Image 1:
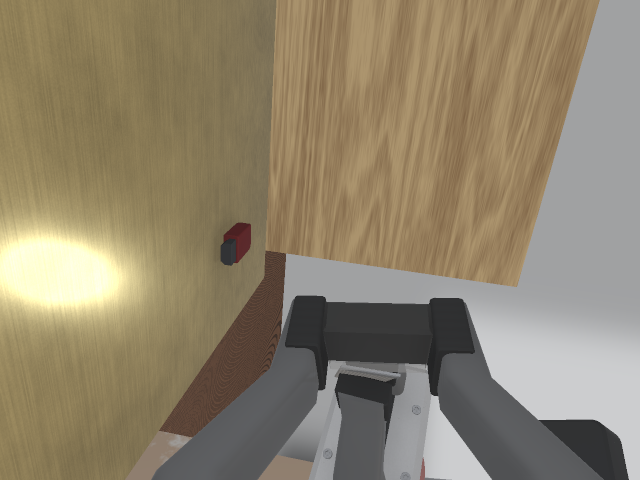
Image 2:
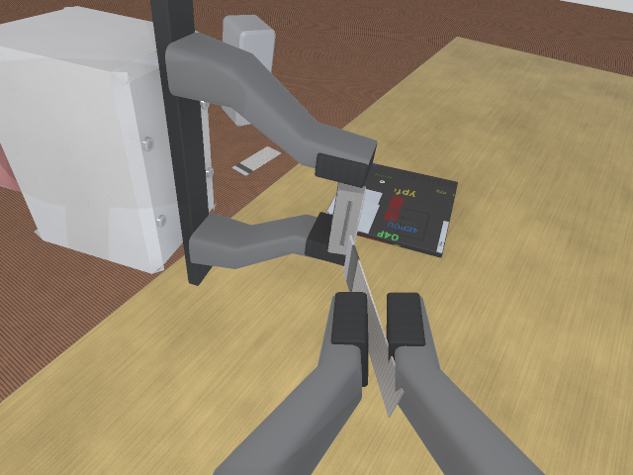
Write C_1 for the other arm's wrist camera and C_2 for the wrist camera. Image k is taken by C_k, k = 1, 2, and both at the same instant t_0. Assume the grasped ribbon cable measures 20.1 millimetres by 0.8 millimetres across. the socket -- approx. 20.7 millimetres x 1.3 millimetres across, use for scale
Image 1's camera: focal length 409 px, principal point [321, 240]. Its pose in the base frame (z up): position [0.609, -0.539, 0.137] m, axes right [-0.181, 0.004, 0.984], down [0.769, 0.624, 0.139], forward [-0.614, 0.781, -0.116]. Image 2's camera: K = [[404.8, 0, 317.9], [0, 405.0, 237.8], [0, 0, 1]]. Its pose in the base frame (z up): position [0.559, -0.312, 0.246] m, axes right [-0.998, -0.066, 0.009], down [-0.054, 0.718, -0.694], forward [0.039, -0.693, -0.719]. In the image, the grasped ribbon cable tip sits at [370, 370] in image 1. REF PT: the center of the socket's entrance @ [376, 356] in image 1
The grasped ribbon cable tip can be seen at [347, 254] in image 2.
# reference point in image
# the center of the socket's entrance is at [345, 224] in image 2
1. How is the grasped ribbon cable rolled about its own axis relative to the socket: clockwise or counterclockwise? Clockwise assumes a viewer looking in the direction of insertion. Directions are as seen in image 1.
Counterclockwise

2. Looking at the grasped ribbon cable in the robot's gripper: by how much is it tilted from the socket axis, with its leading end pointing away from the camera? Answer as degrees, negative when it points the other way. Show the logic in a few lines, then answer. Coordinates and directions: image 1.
Leading end at [370, 370]
20 mm back along its center line: [364, 374]
If it were straight, that would be at [371, 393]
The difference has a component of 17.0 px away from the camera
At about 2.59 px/mm, that's 17.0 / 2.59 = 6.6 mm
Its tail end leans asin(6.6 / 20) = 19° that way, so its leading end points towards the camera
Answer: -19

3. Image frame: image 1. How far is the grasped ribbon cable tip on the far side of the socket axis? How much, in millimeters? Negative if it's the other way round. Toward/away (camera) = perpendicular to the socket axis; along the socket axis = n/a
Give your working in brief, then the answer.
Image 1: leading end at [370, 370], socket at [376, 356]
Image 2: leading end at [347, 254], socket at [345, 224]
Let g be the gap along the axis, d the offset away from image 1's camera, and s the offset to the right in image 1
s ≈ -2.0 mm
In image 1 it looks 4.5 mm out along the axis: 0.44 g - 0.9 d - 0.02 s = 4.5
In image 2 it looks 10.0 mm out along the axis: 0.61 g + 0.08 d - 0.78 s = 10.0
Solving: g = 13.6 mm, d = 1.7 mm
Answer: 1.7

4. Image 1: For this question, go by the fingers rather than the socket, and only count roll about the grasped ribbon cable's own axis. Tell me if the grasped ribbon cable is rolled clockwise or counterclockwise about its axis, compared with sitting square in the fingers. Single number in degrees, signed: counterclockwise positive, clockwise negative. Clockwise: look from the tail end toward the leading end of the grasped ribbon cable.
-10

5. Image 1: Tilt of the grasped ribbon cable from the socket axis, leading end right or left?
Right

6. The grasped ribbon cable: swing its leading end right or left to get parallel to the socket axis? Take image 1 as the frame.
Left

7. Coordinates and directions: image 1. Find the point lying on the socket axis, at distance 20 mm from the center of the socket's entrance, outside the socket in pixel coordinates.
[377, 383]

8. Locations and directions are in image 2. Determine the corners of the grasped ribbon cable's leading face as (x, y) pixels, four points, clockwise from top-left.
[349, 235], [351, 235], [345, 271], [343, 271]

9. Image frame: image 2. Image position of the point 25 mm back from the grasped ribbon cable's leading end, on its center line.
[368, 319]

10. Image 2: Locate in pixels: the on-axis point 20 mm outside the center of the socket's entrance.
[342, 262]

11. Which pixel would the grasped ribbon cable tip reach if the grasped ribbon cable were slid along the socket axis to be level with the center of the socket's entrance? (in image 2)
[349, 229]

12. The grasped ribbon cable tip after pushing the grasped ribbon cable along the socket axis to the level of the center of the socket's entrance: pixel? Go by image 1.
[370, 351]
